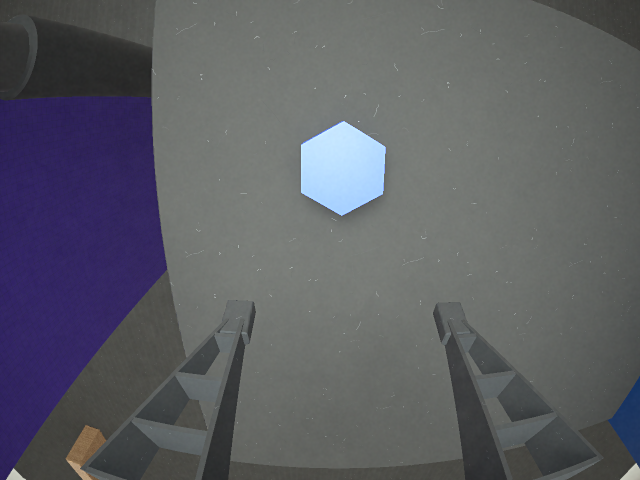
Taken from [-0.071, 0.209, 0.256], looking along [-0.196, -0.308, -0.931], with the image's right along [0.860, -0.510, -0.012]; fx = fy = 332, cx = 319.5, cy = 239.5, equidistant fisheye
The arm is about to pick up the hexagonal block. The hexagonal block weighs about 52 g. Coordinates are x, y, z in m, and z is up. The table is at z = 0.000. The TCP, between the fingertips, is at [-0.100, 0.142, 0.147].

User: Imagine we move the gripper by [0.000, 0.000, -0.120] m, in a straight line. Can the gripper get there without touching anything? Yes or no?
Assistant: Yes

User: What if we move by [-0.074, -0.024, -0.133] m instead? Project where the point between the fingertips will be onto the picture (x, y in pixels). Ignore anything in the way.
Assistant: [273, 279]

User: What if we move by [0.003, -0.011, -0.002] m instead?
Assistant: [364, 322]

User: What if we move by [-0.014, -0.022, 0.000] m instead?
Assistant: [342, 359]

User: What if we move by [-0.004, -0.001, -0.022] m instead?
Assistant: [337, 287]
